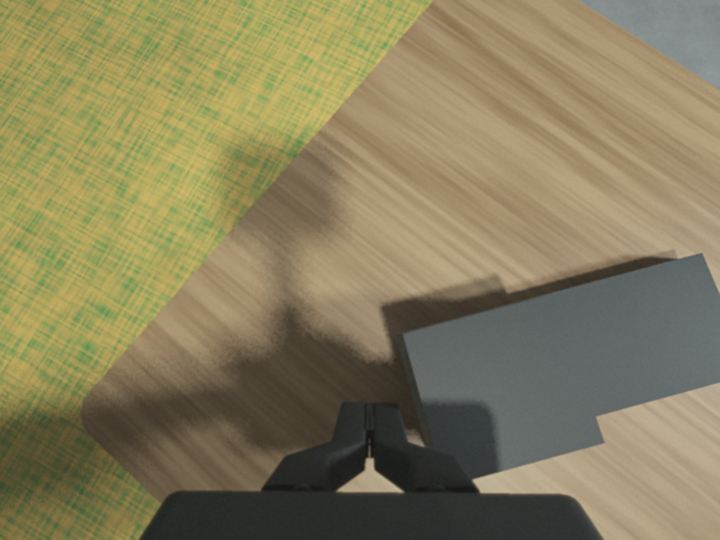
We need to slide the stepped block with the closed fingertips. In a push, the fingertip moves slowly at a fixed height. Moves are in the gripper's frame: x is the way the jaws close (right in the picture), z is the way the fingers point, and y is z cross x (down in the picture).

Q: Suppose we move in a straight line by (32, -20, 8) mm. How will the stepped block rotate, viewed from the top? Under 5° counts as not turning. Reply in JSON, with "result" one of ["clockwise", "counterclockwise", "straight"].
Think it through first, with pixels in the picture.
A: The push goes from (369, 416) to (450, 359).
In the picture, it goes mostly right.
The center of mass is at (532, 365). Projected to the push's height, it's at (548, 368).
The push's line passes above the center of mass.
Pushing right, above the center of mass, turns it clockwise.
Answer: {"result": "clockwise"}

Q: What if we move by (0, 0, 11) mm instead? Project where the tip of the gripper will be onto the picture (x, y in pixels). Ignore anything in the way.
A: (369, 400)
